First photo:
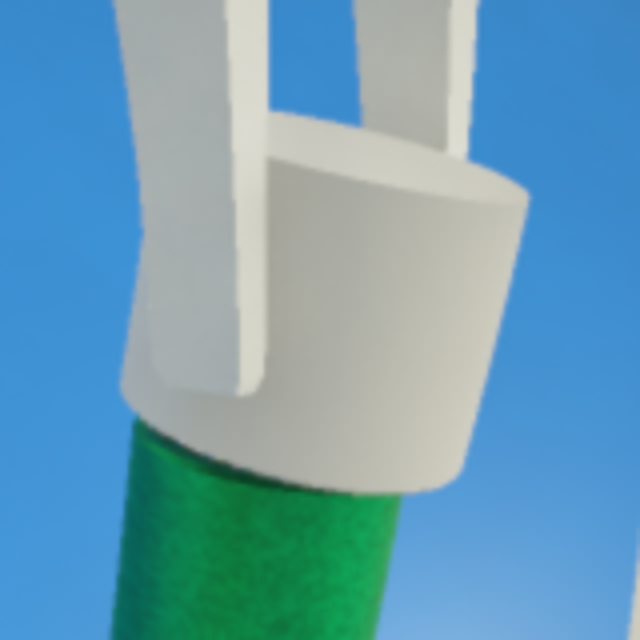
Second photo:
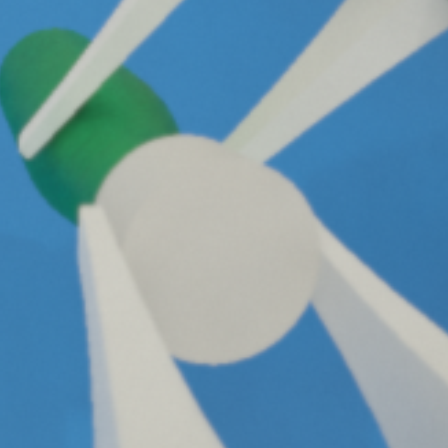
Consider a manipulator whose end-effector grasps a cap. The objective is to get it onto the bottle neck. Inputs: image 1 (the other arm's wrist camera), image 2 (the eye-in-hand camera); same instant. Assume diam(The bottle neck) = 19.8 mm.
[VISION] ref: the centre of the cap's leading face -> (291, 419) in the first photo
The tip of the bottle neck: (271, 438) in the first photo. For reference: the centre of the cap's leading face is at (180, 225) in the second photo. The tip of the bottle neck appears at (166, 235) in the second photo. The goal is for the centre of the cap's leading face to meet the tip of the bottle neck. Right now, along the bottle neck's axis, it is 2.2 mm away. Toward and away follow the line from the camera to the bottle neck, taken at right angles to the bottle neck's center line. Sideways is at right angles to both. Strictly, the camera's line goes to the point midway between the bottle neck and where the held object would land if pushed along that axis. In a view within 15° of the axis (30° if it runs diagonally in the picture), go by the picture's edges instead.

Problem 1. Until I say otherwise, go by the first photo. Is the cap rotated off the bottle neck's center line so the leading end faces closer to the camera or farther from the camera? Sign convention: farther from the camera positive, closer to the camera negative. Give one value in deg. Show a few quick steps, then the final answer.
Leading end at (291, 419)
10 mm back along its center line: (320, 281)
If it were straight, that would be at (309, 278)
The difference has a component of 1.3 px closer to the camera
At about 2.7 px/mm, that's 1.3 / 2.7 = 0.5 mm
Its rear end leans asin(0.5 / 10) = 3° that way, so its leading end points farther from the camera
Answer: 3
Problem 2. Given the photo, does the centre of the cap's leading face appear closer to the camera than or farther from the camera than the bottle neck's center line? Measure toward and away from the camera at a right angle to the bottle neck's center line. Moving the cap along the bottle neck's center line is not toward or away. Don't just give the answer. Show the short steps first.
The first photo: leading end at (291, 419), bottle neck at (271, 438)
The second photo: leading end at (180, 225), bottle neck at (166, 235)
Let g be the gap along the axis, d the offset away from the first photo's camera, and s the offset to the right in the first photo
s ≈ 1.3 mm
In the first photo it looks 1.5 mm out along the axis: 0.96 g + 0.29 d = 1.5
In the second photo it looks 2.2 mm across the axis (right is positive): -0.99 d + 0.14 s = 2.2
Solving: g = 2.2 mm, d = -2.0 mm
Answer: closer
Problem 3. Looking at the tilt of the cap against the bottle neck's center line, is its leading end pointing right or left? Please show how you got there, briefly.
Leading end at (291, 419)
10 mm back along its center line: (320, 281)
If it were straight, that would be at (309, 278)
The difference has a component of 11.3 px right
At about 15.08 px/mm, that's 11.3 / 15.08 = 0.7 mm
Its rear end leans asin(0.7 / 10) = 4° that way, so its leading end points left
Answer: left
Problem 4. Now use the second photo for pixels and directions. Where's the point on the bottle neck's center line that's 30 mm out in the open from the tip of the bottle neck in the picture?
(231, 326)
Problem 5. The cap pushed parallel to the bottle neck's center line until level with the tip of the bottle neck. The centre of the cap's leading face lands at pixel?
(176, 220)
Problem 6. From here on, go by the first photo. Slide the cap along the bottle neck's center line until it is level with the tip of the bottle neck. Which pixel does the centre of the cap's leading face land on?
(287, 449)
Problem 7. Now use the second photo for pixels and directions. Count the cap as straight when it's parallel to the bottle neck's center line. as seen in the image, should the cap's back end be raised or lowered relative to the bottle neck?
it should be lowered.
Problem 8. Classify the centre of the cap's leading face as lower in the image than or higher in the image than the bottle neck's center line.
higher
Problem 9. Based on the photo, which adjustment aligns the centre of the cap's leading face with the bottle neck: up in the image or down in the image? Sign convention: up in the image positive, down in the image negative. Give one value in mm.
-2.1
